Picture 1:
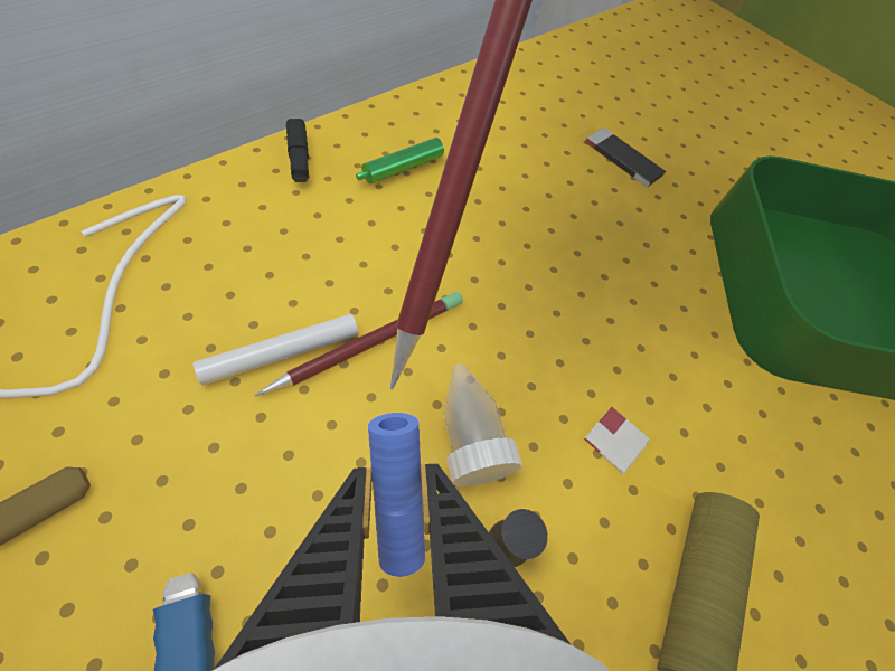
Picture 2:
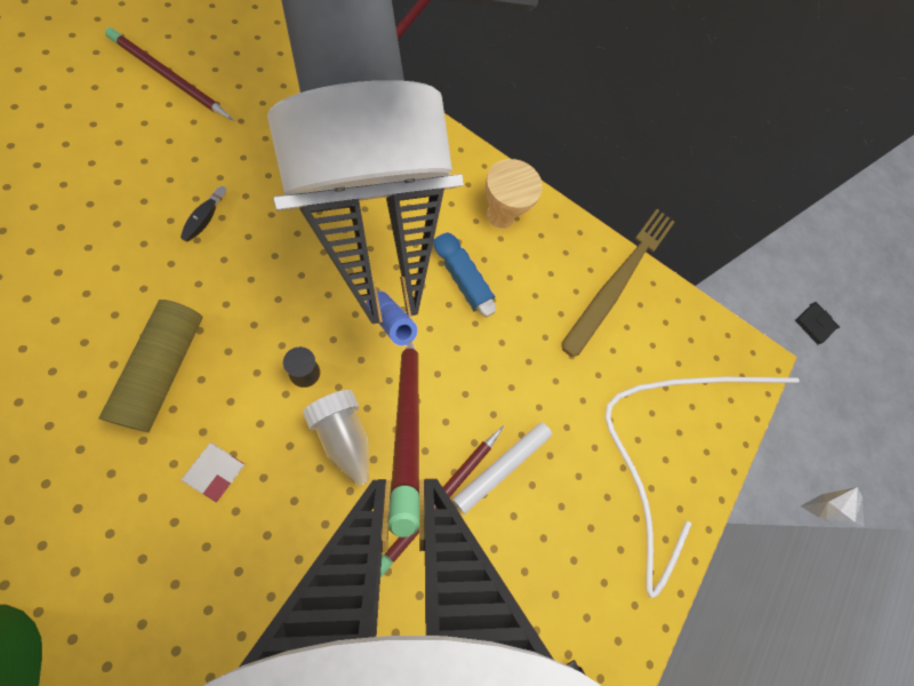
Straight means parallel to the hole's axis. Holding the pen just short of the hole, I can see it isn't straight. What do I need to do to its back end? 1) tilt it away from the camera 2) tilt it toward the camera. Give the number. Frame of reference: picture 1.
1
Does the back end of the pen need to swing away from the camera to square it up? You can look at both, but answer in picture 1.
Yes
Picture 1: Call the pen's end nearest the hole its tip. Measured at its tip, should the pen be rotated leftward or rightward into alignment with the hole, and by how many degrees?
Rightward, 19°
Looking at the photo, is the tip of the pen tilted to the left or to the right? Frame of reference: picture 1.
To the left.
